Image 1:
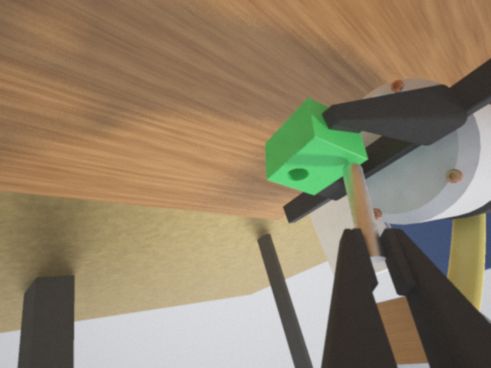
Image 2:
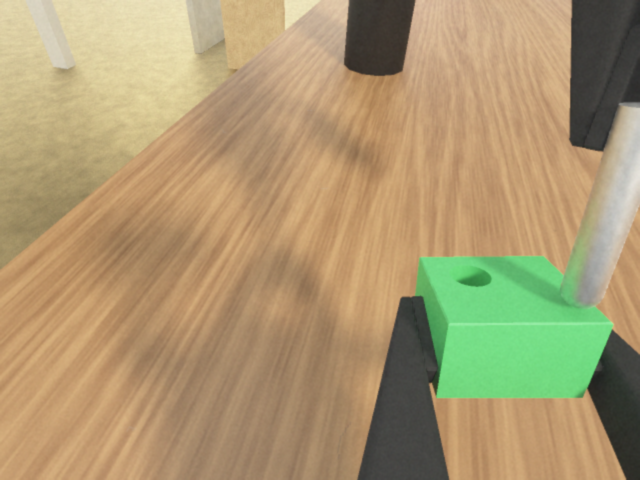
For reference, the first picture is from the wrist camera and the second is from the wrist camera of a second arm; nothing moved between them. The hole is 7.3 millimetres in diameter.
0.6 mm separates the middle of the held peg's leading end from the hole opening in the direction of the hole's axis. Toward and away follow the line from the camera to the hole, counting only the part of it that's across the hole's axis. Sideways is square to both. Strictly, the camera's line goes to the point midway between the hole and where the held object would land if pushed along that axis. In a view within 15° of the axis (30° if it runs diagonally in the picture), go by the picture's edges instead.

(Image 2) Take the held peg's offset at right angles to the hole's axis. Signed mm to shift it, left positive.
16 mm

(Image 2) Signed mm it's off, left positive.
-16 mm

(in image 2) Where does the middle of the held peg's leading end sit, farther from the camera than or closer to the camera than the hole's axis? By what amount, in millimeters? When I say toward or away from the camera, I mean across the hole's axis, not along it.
closer, 2 mm

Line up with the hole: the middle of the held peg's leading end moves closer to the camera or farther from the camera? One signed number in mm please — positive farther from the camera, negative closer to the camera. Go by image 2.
2

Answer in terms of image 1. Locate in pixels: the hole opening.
(297, 174)

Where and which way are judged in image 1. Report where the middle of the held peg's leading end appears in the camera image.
(350, 163)

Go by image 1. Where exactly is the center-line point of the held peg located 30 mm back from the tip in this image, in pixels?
(373, 259)

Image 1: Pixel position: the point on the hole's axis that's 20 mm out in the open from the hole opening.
(304, 231)

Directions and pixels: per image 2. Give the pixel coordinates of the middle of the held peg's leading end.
(576, 304)

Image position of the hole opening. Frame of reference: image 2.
(470, 275)

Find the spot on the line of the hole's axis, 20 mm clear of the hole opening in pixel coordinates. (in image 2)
(490, 169)

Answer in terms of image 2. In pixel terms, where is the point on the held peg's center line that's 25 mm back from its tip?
(632, 147)

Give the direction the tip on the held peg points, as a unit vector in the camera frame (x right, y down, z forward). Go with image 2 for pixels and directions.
[0.02, 0.89, 0.46]

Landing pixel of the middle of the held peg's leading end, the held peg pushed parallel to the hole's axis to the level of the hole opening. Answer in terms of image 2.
(575, 308)

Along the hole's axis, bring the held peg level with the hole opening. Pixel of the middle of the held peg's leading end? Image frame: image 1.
(350, 162)
